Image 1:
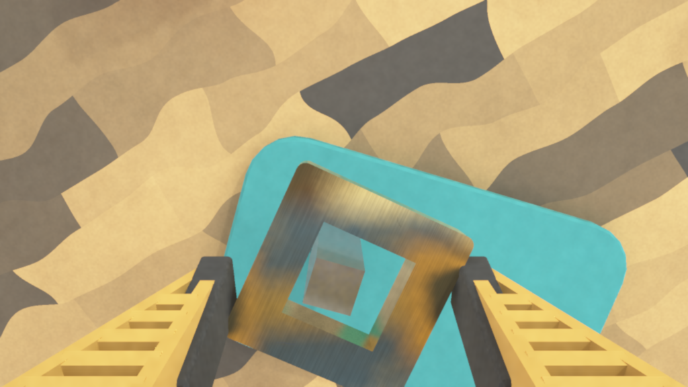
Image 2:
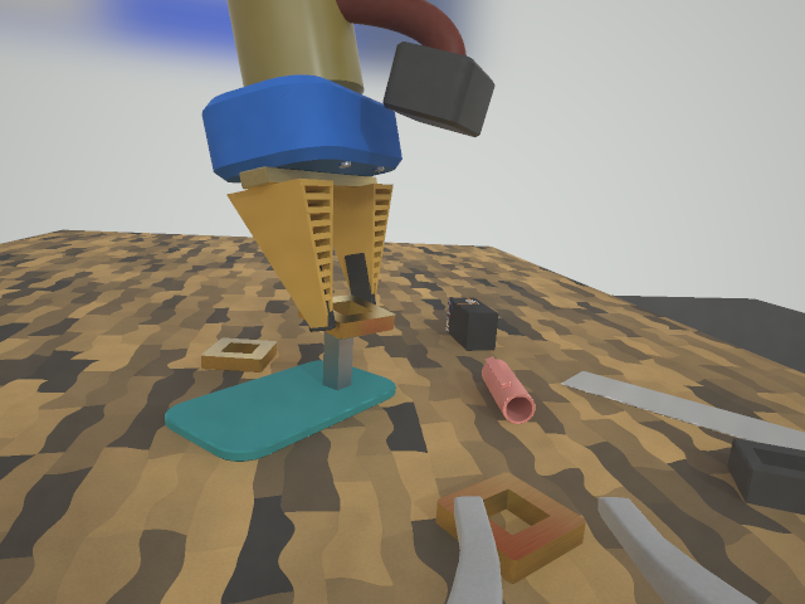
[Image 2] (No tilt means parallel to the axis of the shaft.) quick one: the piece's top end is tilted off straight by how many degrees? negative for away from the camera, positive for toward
+4°
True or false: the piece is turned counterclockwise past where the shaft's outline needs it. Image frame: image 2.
False
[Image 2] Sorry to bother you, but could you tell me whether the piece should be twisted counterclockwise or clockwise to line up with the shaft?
Counterclockwise
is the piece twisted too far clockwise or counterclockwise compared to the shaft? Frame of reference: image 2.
clockwise
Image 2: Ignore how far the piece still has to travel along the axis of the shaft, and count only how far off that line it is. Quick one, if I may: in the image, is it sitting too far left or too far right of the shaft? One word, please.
right
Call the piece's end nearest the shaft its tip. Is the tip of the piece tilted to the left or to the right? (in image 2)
The tip is tilted to the left.
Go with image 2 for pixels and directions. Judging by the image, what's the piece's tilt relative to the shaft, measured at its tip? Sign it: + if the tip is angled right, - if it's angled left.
-5°
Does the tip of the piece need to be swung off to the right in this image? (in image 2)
Yes.
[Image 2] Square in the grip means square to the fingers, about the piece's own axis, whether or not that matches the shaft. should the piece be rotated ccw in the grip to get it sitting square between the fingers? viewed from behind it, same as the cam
yes
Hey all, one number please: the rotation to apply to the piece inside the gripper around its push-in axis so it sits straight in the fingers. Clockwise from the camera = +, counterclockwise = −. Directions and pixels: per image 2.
-25°
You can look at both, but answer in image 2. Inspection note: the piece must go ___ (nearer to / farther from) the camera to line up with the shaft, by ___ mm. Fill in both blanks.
Farther from, 4.0 mm
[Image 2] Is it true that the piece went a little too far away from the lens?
No
